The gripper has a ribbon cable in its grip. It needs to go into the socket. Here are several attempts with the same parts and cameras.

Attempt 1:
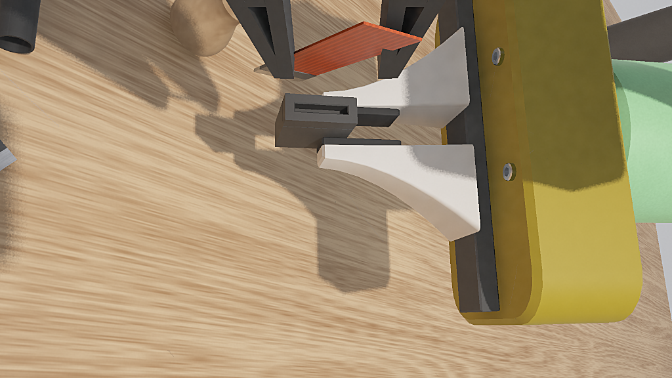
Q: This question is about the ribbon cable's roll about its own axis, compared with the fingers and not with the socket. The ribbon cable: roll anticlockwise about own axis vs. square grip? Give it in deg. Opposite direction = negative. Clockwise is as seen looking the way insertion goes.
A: -6
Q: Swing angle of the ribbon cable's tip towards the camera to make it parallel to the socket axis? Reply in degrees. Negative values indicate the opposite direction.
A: 7
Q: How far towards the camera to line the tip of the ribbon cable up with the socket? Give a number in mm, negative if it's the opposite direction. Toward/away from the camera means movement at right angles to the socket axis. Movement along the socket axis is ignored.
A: 3
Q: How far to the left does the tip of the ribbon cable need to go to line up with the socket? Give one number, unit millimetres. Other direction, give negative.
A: -14
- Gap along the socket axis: 3 mm

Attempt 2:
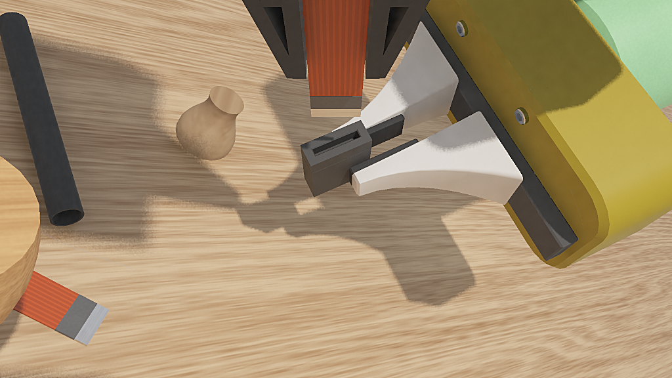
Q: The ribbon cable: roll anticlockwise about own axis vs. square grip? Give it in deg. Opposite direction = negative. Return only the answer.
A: 0
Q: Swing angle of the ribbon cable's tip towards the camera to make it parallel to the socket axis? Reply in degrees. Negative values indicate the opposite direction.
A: 0
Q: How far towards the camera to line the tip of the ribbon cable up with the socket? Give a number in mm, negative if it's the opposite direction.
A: 0
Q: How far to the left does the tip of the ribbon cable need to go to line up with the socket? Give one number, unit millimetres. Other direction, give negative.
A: 0
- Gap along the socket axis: 16 mm

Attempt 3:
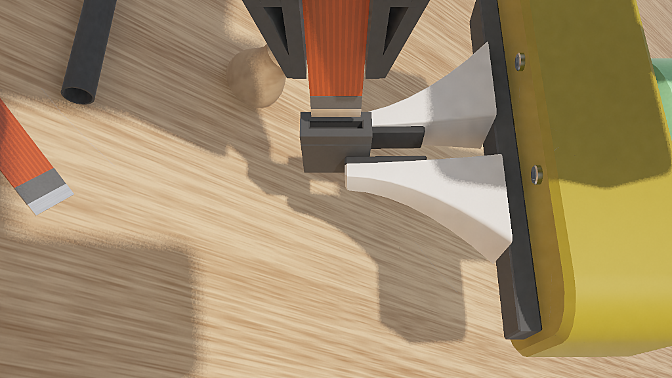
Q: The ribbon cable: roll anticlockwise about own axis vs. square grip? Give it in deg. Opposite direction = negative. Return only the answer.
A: 0
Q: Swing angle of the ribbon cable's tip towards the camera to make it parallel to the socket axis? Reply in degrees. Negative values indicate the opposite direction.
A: 0
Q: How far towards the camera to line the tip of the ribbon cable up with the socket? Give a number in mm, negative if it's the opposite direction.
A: 0
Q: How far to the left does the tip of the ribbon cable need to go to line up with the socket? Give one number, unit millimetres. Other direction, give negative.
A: 0
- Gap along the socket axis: 5 mm

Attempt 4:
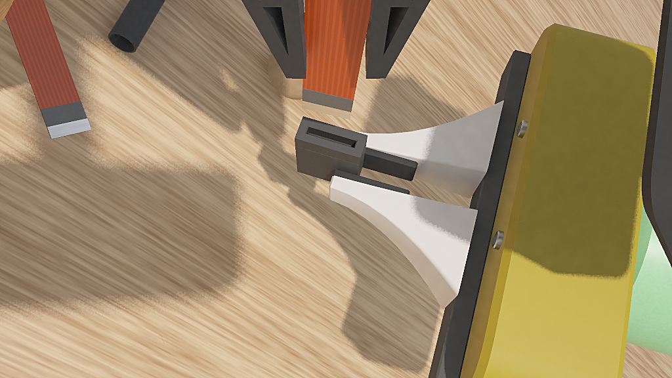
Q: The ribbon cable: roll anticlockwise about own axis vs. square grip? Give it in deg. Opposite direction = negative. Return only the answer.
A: -13
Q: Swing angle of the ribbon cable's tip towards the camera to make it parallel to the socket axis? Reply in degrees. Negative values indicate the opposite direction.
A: 1
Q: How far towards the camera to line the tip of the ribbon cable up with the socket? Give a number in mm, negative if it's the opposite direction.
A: 0
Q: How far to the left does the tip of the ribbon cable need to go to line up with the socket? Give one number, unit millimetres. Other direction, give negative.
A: -2
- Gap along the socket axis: 13 mm

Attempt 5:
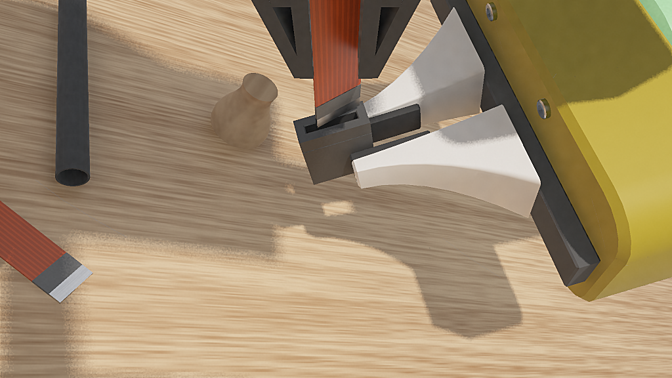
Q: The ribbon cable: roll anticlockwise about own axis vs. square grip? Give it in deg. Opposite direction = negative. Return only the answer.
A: 32
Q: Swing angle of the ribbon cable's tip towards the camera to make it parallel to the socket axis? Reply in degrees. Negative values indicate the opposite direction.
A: 6
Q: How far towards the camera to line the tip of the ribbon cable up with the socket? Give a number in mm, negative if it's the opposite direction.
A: 0
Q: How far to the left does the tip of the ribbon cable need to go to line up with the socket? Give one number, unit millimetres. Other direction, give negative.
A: 2
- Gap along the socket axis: 2 mm

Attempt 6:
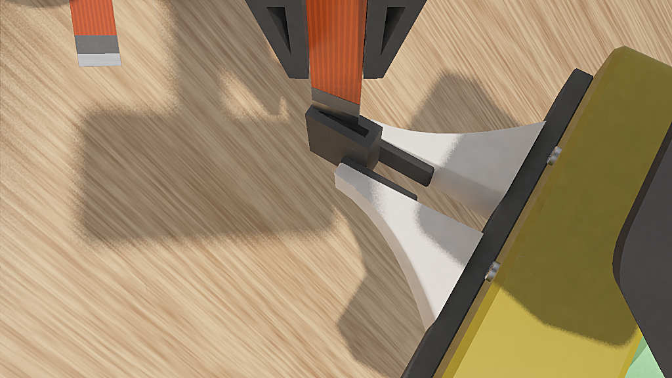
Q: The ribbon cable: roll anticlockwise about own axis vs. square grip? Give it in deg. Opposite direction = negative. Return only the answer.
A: -24
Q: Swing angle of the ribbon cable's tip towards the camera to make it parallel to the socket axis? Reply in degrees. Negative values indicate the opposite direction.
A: -2
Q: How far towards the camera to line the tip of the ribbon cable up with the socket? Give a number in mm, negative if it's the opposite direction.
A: 1
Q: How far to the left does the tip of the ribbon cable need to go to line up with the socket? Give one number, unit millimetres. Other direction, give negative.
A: -2
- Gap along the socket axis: 1 mm

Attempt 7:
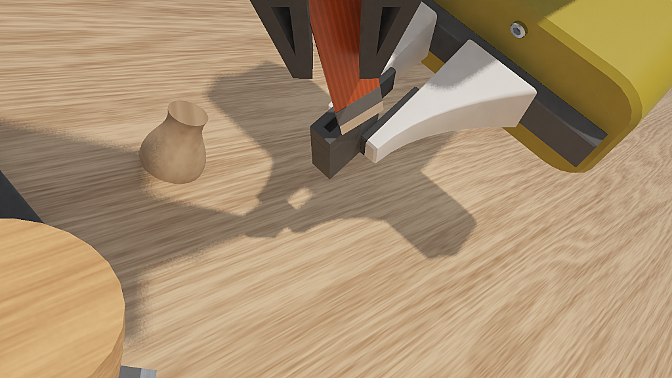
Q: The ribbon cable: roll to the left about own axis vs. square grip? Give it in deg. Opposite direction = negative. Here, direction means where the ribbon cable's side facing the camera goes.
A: -31
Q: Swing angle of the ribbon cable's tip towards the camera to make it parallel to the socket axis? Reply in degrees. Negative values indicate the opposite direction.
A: -5
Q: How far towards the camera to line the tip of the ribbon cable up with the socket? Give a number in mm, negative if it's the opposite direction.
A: -4
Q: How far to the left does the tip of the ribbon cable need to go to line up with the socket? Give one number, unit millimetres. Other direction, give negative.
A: 4
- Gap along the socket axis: 2 mm
